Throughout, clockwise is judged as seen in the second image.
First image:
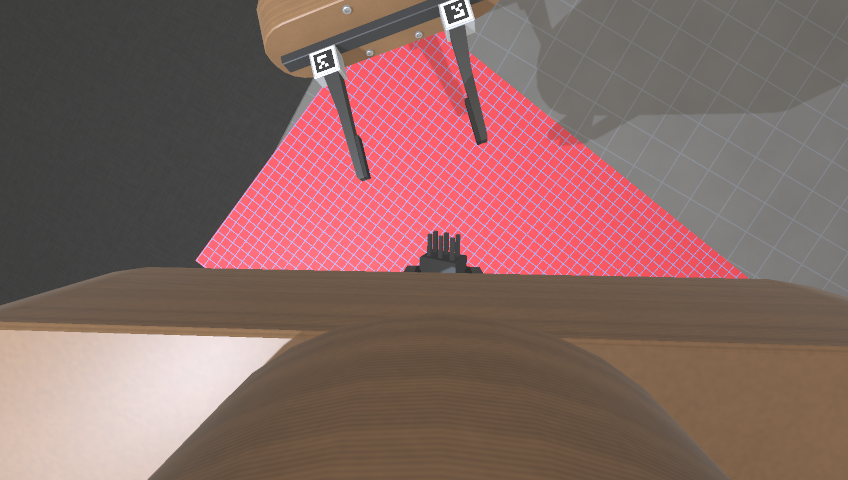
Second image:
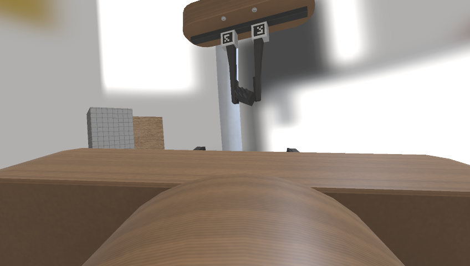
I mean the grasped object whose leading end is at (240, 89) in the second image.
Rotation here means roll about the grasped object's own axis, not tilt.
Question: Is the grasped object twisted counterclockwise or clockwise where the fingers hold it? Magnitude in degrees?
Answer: Clockwise, 26.5°
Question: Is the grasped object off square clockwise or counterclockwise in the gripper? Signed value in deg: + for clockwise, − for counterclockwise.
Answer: 26.5
